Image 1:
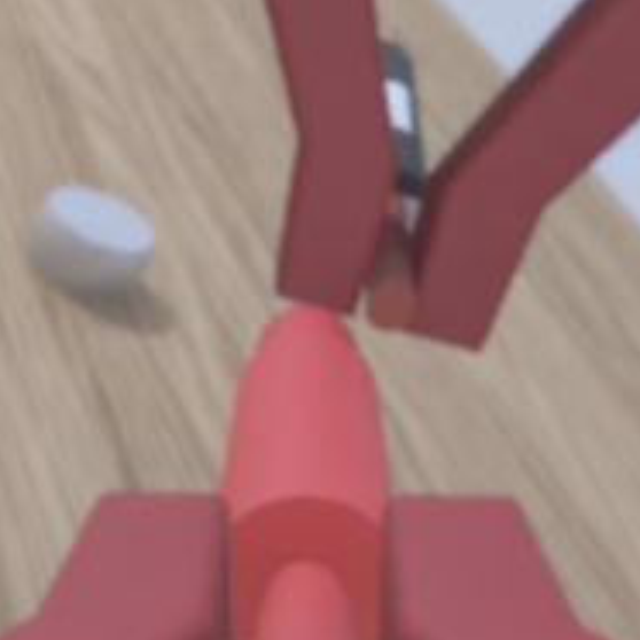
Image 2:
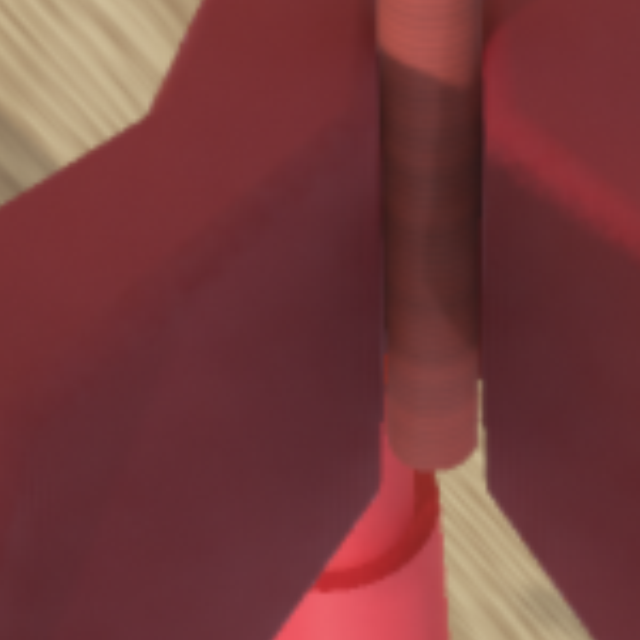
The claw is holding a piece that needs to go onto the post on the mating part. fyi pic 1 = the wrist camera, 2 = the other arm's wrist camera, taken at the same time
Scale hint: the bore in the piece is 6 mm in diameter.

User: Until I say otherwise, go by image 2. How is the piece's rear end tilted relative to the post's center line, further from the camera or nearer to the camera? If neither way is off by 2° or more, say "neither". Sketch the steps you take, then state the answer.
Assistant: Leading end at x=317, y=347
20 mm back along its center line: x=334, y=557
If it were straight, that would be at x=327, y=553
The difference has a component of 4.8 px nearer to the camera
At about 12.01 px/mm, that's 4.8 / 12.01 = 0.4 mm
Its rear end leans asin(0.4 / 20) = 1° that way, so its leading end points further from the camera
Answer: neither

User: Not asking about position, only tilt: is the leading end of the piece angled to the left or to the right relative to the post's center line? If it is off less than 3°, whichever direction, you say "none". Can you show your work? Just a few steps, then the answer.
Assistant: Leading end at x=317, y=347
20 mm back along its center line: x=334, y=557
If it were straight, that would be at x=327, y=553
The difference has a component of 7.3 px to the right
At about 14.53 px/mm, that's 7.3 / 14.53 = 0.5 mm
Its rear end leans asin(0.5 / 20) = 1° that way, so its leading end points to the left
Answer: none

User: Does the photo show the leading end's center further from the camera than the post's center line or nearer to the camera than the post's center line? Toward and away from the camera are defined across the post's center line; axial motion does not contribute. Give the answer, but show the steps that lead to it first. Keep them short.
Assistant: Image 2: leading end at x=317, y=347, post at x=432, y=435
Image 1: leading end at x=307, y=353, post at x=389, y=309
Let g be the gap along the axis, d the offset away from image 2's camera, and s the offset to the right in image 2
s ≈ -7.0 mm
In image 2 it looks -5.4 mm out along the axis: 0.66 g - 0.75 d - 0.03 s = -5.4
In image 1 it looks 4.5 mm out along the axis: 0.32 g + 0.88 d + 0.35 s = 4.5
Solving: g = 0.3 mm, d = 7.8 mm
Answer: Further
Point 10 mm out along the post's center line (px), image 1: x=390, y=339
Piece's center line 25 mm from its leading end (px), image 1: x=306, y=437
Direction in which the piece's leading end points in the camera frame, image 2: [-0.05, -0.85, -0.53]
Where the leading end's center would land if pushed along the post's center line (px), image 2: x=317, y=343
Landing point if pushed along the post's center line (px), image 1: x=307, y=352

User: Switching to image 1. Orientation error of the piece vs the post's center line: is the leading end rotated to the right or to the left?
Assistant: Left
